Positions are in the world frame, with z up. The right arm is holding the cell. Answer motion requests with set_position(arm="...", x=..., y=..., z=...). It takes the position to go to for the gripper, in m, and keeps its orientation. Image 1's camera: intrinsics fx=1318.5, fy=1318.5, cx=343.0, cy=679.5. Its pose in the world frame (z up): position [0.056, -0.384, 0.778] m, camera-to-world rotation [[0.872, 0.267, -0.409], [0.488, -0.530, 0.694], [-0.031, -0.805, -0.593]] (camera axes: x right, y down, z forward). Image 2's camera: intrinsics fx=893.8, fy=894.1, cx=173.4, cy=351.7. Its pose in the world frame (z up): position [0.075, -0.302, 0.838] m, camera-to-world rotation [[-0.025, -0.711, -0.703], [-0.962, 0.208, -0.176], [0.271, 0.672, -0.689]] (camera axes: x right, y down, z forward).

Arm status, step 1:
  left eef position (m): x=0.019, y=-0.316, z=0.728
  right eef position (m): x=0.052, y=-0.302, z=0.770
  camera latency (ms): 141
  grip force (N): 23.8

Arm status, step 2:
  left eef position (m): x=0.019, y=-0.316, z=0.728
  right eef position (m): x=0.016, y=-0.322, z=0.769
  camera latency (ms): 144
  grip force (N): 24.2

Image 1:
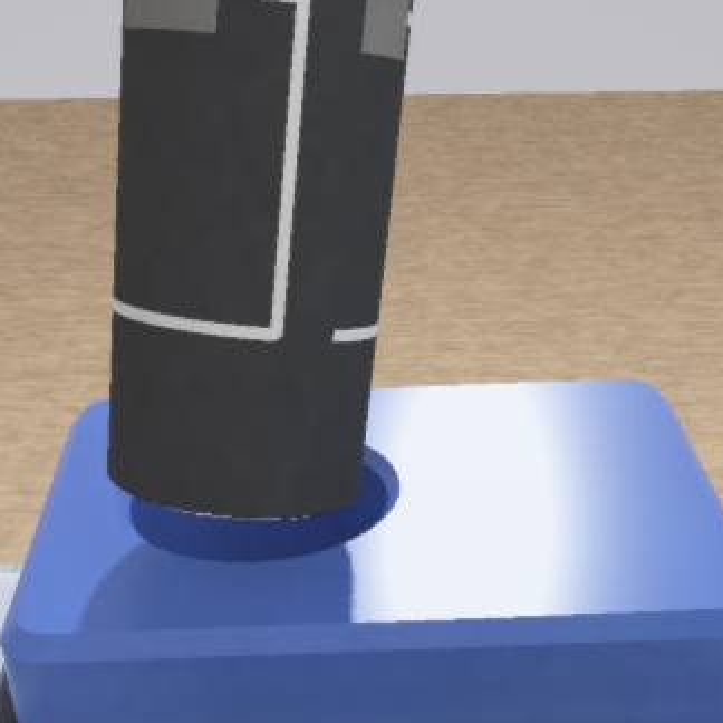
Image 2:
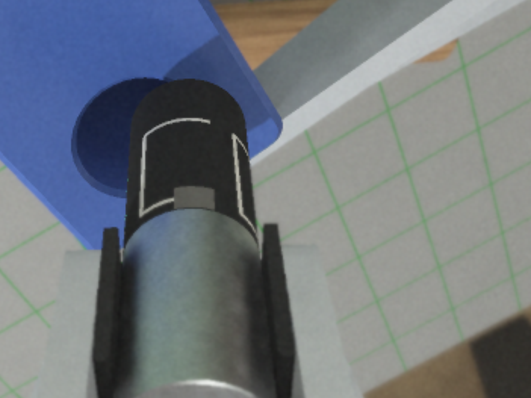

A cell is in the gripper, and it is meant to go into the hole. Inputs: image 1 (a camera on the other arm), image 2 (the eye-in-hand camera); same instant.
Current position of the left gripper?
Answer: x=0.019, y=-0.316, z=0.728

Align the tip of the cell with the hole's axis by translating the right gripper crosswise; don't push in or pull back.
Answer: set_position(arm="right", x=0.014, y=-0.316, z=0.769)

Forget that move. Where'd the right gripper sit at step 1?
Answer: x=0.052, y=-0.302, z=0.770
